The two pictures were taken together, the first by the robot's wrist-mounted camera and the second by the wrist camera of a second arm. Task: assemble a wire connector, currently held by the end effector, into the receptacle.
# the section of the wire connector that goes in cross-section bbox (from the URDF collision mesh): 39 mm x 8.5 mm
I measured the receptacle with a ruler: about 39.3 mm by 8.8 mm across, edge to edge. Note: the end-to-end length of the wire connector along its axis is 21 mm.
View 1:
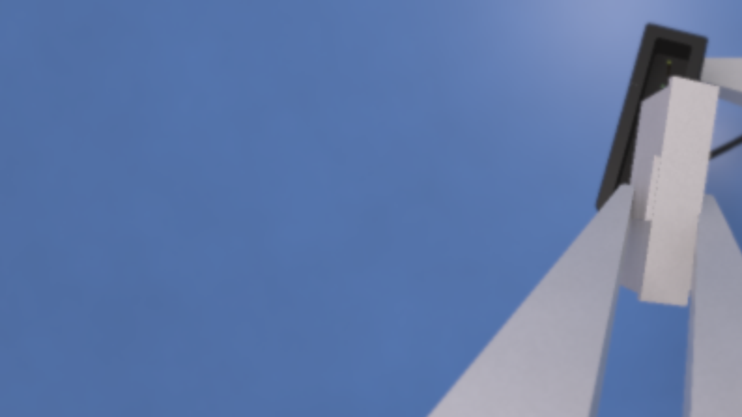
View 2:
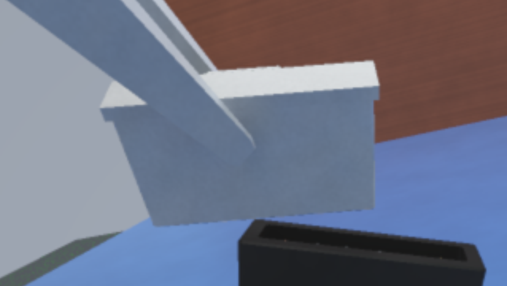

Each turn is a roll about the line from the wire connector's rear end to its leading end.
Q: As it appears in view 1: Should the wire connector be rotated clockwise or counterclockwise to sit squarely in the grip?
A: Counterclockwise
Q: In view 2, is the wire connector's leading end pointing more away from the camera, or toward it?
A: Away
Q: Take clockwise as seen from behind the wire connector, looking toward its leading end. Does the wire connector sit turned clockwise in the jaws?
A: Yes
